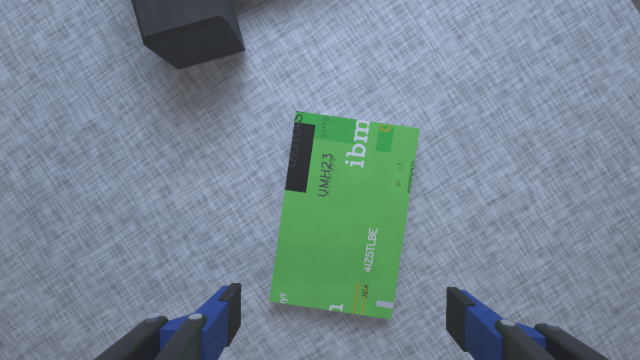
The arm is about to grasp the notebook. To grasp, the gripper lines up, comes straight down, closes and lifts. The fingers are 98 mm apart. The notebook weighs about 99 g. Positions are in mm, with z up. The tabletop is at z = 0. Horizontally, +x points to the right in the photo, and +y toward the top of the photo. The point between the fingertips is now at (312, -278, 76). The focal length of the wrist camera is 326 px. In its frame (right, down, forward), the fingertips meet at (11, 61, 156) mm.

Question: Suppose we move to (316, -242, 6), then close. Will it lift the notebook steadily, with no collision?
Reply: Yes.

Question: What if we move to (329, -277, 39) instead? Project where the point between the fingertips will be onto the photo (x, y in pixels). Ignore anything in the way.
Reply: (368, 280)

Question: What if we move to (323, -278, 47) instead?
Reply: (359, 285)
